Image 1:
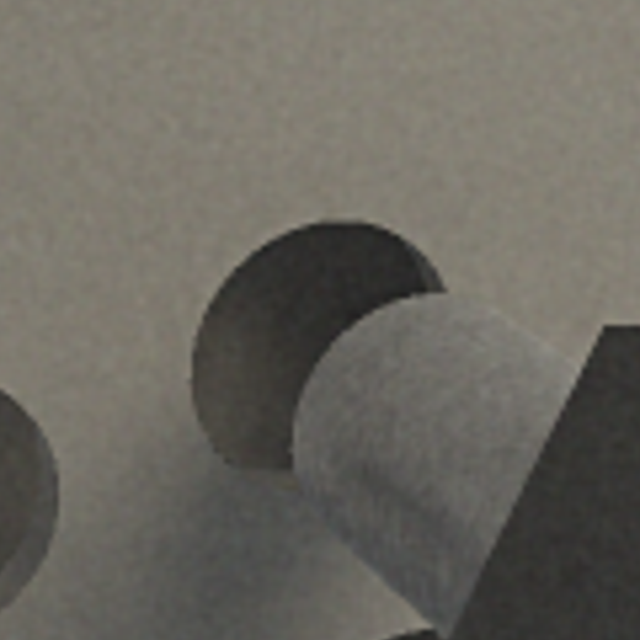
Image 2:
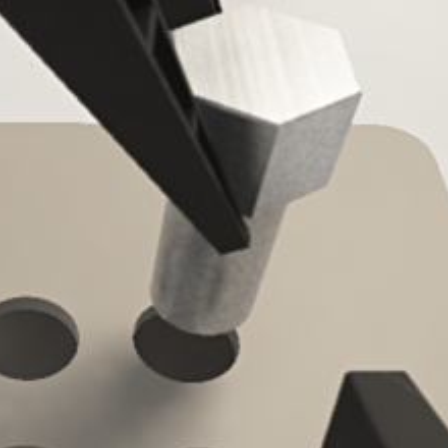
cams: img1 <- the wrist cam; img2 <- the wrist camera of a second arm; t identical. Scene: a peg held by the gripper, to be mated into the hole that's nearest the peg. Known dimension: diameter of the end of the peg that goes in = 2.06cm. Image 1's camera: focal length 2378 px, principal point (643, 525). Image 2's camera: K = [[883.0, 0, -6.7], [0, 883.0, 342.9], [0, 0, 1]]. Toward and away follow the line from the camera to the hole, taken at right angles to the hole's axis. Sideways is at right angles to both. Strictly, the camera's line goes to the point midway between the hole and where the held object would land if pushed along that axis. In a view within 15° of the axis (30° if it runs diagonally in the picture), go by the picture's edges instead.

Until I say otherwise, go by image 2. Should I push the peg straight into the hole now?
Yes. It's lined up and straight, so push it straight in.
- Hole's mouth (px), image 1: (326, 359)
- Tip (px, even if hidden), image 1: (408, 416)
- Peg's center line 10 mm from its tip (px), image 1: (469, 464)
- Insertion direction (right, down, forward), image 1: [-0.51, -0.38, 0.77]
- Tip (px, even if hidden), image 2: (199, 300)
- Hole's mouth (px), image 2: (185, 339)
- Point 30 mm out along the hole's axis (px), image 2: (210, 242)
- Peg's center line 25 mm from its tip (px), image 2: (223, 211)
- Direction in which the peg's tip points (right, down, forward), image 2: [0.02, 0.60, 0.80]
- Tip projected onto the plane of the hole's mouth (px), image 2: (189, 339)
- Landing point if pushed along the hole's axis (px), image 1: (335, 357)

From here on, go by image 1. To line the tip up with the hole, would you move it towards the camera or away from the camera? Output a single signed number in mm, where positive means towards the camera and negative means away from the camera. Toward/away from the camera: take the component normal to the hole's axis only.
1
